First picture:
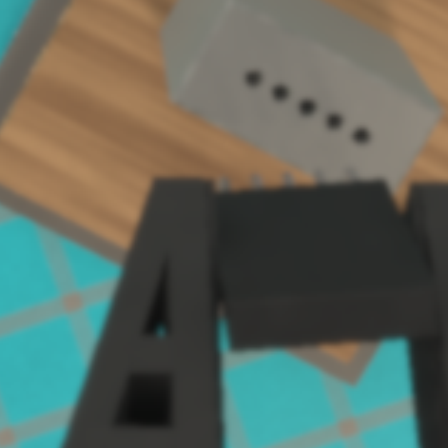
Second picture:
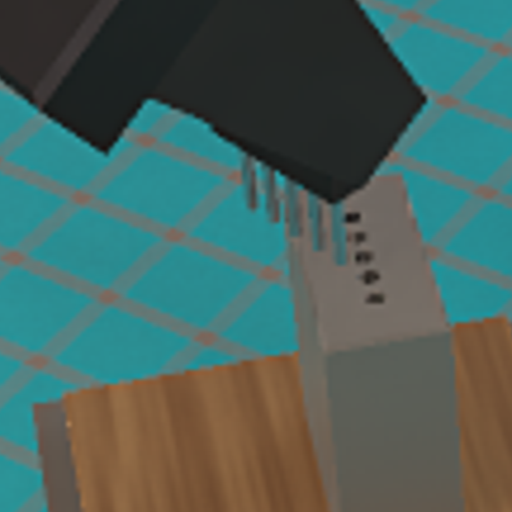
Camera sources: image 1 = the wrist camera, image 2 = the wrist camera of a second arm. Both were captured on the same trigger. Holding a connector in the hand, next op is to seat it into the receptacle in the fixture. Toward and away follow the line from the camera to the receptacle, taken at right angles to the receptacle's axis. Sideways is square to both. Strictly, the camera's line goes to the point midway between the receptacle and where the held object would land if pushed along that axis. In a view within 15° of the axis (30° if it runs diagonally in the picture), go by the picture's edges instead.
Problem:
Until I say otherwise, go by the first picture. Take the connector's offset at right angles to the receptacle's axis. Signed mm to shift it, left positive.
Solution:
-3.5 mm
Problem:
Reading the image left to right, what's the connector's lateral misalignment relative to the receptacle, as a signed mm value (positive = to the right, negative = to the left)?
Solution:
-3.5 mm
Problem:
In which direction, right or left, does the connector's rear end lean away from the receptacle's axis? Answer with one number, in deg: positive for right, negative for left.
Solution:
0
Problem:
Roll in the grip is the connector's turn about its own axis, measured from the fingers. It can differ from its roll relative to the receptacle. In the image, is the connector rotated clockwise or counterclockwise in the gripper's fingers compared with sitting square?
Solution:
counterclockwise
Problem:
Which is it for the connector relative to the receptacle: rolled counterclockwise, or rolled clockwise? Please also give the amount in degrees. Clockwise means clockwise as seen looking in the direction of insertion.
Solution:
33° counterclockwise
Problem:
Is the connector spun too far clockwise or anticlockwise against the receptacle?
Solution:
anticlockwise
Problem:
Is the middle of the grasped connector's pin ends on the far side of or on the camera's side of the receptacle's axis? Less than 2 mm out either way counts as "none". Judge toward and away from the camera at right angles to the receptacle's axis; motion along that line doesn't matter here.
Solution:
Far side
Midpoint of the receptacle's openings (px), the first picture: (307, 108)
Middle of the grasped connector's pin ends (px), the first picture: (286, 177)
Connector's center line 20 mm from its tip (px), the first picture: (315, 264)
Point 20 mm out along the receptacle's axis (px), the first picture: (338, 183)
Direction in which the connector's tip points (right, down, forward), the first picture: [-0.02, -0.22, 0.98]
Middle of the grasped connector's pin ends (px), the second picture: (296, 233)
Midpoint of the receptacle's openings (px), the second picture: (363, 256)
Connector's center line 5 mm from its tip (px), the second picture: (290, 182)
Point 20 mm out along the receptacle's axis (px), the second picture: (344, 46)
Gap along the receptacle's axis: 3.8 mm
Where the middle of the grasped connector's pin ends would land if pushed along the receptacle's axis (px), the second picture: (300, 271)
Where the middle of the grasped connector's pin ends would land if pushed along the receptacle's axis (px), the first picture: (282, 163)
